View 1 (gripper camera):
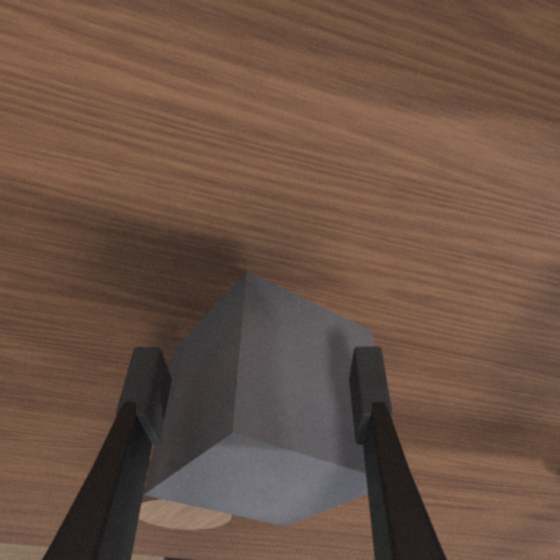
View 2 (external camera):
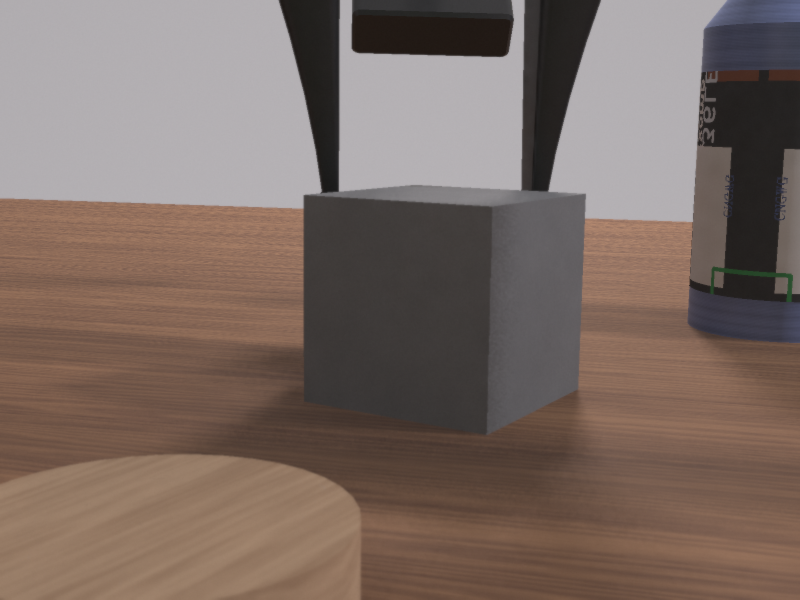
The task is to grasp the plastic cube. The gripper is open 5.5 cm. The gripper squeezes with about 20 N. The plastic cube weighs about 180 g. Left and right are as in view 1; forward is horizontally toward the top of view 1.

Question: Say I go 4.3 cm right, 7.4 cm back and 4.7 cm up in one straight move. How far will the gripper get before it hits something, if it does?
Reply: About 1.3 cm
